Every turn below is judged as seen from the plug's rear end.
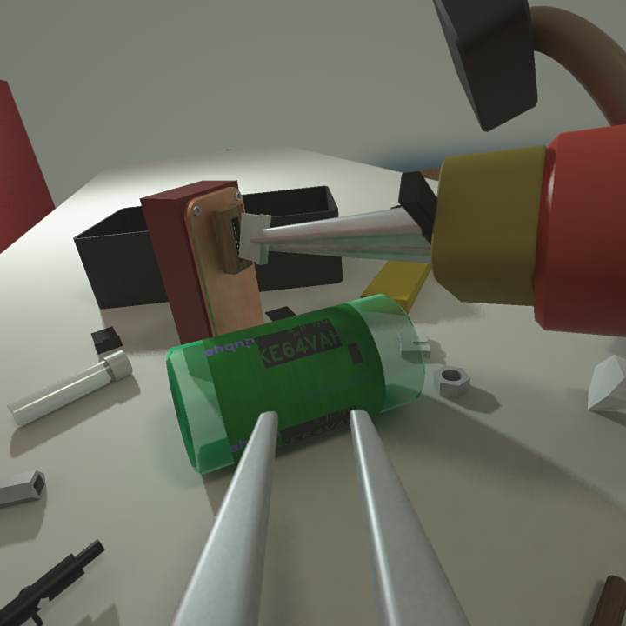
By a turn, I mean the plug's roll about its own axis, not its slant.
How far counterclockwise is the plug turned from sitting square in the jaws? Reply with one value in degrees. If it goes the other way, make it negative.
18
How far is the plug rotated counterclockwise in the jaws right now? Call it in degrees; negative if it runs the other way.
18
